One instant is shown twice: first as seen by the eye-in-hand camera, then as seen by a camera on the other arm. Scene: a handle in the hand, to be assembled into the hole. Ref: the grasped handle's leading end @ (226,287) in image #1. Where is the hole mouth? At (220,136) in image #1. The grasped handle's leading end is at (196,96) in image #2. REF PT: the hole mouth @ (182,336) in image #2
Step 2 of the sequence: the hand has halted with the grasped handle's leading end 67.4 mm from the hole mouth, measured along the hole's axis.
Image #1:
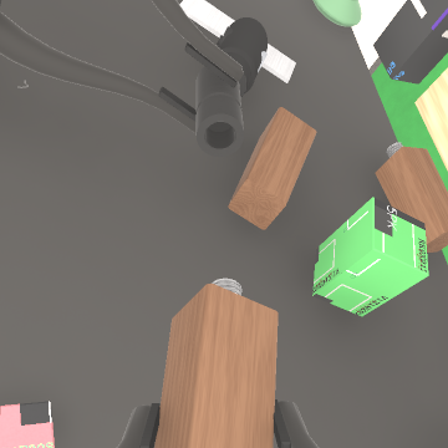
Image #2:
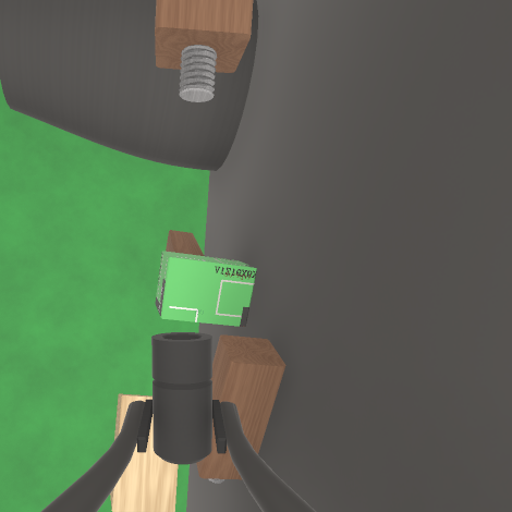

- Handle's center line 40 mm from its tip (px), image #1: (215,409)
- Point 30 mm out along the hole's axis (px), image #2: (181,232)
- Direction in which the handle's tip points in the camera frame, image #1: [0.09, -0.85, 0.51]
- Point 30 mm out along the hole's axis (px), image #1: (223,191)
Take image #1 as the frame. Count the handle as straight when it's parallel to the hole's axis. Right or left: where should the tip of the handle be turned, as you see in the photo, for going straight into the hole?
left
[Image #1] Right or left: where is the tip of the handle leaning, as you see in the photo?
right
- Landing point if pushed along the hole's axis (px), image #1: (218,148)
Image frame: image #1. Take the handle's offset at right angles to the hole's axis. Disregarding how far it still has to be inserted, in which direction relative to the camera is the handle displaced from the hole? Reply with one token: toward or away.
away
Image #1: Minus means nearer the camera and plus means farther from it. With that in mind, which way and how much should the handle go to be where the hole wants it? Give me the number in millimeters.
-4.9 mm
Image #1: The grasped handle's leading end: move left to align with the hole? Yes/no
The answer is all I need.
No
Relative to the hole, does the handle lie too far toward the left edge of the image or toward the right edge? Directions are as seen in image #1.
It lies too far toward the left edge.
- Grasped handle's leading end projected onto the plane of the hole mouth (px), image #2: (196,335)
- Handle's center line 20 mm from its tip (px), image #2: (201,14)
